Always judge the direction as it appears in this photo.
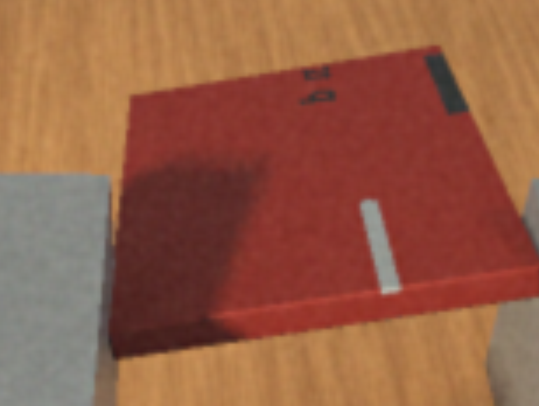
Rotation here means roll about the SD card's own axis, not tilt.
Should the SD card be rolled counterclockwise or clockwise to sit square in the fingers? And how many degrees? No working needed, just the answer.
11° clockwise
